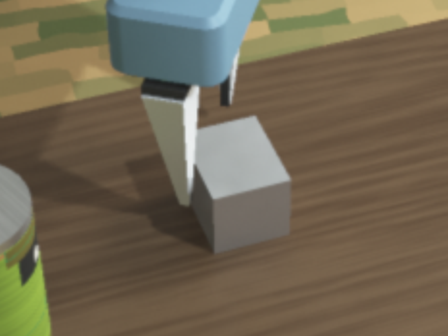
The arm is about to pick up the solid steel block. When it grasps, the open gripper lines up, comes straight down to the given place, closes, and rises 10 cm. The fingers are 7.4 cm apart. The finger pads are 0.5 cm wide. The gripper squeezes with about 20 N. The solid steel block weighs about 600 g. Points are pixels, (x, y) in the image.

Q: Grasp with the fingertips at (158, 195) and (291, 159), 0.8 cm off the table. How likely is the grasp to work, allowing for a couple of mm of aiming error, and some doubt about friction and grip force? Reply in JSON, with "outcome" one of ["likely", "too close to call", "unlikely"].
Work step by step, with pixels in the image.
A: Way in: clear.
The fingers overlap it by 3.0 cm from their tips.
Width at the pads: 4.0 cm
Once gripped, the pads press on it head-on.
Weight: about 600 g
Center of mass: (235, 183), 1.8 cm horizontally from the middle of where it's gripped
The pads can hold that.
Answer: {"outcome": "likely"}
